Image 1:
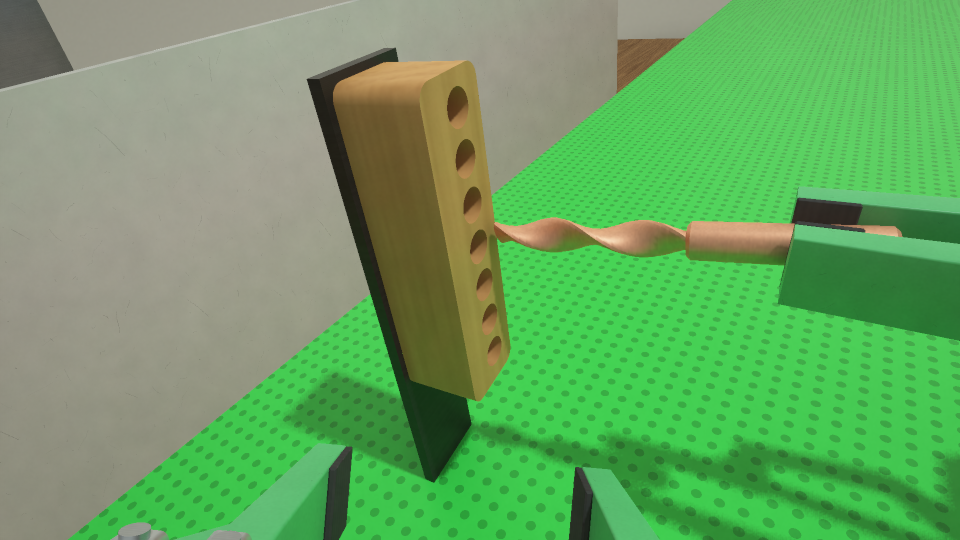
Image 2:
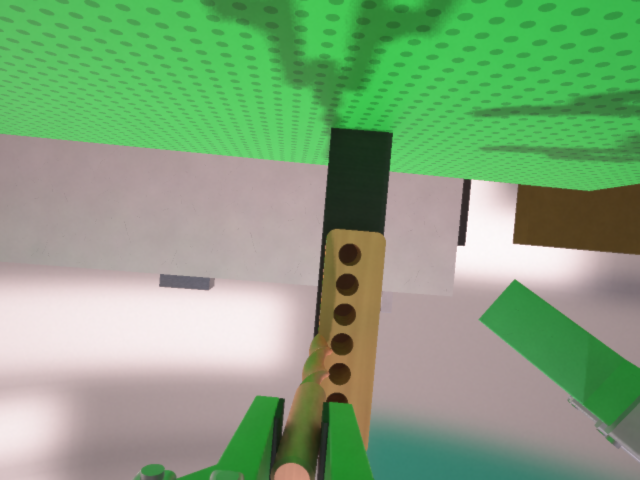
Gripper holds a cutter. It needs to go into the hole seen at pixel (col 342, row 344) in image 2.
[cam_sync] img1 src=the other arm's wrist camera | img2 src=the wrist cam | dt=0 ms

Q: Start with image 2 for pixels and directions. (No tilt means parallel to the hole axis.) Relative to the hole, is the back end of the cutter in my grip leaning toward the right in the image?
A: No

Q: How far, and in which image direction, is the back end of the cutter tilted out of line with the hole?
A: 4° to the left

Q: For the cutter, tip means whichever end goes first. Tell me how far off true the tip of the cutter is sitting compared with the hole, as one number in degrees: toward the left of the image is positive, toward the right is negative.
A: -4°

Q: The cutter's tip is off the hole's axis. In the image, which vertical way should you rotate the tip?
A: Down

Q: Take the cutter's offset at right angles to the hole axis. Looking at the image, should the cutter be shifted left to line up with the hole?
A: No

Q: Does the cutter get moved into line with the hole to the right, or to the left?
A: right

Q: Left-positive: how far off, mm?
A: 10.8 mm

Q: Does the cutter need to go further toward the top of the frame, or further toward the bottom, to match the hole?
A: Further toward the bottom
